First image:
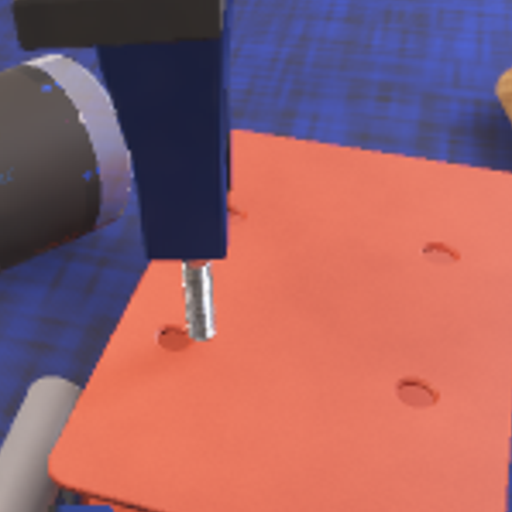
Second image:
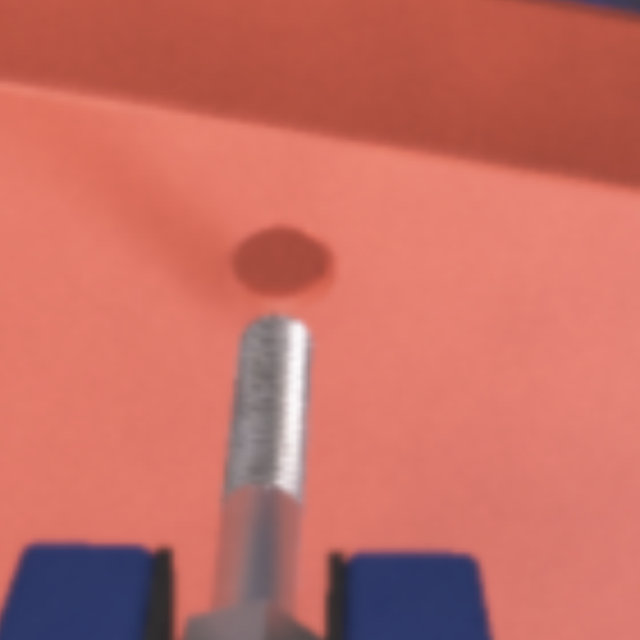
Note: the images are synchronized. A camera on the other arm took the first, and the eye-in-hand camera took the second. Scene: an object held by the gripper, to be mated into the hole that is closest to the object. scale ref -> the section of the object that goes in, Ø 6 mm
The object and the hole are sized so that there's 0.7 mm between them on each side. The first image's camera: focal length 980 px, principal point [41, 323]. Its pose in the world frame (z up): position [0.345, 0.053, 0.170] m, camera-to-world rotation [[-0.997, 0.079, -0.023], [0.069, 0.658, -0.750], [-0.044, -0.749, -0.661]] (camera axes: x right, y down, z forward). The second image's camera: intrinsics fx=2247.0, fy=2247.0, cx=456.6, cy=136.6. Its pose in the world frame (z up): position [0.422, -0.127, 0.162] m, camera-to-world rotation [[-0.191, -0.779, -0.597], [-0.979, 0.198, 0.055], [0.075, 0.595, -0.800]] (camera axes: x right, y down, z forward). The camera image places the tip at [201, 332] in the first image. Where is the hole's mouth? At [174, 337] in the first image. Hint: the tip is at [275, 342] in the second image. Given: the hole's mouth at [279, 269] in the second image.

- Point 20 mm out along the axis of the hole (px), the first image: [178, 264]
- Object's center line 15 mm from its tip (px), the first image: [197, 280]
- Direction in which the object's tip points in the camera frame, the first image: [0.16, 0.71, 0.68]
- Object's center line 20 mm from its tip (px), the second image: [262, 507]
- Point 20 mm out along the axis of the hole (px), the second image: [283, 450]
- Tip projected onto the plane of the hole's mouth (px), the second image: [275, 324]
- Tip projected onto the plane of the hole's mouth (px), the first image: [200, 340]
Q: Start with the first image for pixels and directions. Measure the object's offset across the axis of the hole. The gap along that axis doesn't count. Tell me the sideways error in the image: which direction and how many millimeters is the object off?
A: Right, 5.6 mm
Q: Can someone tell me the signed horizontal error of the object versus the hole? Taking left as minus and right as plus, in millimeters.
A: +5.6 mm
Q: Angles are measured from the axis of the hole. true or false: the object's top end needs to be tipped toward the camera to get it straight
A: false
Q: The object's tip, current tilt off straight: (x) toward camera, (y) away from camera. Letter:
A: y
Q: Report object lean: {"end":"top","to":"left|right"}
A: {"end":"top","to":"left"}
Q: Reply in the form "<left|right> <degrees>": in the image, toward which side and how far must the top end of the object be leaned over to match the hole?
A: right 6
